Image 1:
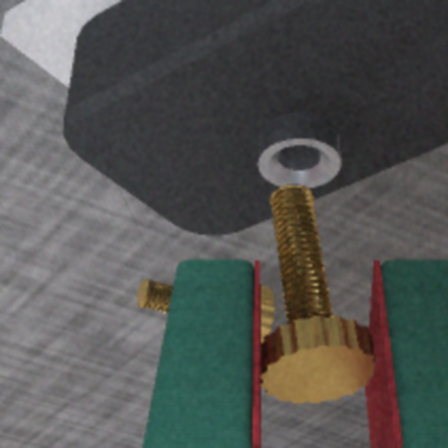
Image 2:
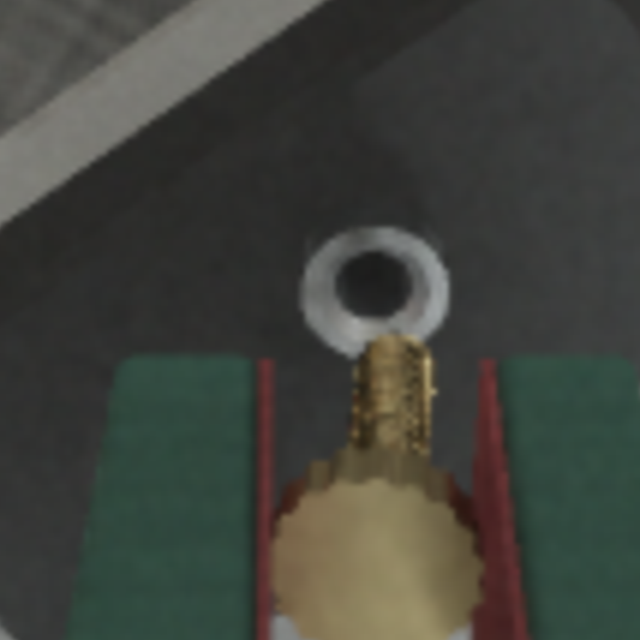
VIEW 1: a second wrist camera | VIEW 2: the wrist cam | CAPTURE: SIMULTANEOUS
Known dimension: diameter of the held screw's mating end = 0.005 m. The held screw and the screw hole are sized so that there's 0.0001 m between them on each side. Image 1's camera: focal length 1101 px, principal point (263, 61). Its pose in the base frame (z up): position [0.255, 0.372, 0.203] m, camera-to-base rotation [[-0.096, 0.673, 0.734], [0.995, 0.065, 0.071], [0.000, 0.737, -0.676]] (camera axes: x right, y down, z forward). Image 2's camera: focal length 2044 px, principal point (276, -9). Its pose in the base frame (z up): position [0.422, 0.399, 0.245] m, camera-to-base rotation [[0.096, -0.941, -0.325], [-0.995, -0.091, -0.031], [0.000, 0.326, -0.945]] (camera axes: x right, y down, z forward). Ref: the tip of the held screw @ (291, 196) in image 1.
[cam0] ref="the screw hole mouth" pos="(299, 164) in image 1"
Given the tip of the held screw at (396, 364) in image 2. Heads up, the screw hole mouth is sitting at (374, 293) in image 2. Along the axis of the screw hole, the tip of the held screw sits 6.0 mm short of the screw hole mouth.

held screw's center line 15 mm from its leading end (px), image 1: (309, 311)
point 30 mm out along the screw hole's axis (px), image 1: (306, 403)
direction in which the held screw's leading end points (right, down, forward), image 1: [-0.11, -0.72, 0.68]
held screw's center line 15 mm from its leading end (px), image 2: (382, 497)
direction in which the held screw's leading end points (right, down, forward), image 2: [0.11, -0.34, 0.94]
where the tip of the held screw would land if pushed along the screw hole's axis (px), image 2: (391, 320)
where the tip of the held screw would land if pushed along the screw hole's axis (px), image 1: (290, 154)
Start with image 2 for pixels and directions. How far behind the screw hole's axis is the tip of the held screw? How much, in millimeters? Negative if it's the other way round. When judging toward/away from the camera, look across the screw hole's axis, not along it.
2.1
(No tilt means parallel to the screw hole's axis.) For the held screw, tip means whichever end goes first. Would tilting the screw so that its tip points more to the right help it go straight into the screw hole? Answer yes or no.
no
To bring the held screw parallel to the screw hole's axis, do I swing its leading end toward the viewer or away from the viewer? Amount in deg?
0°
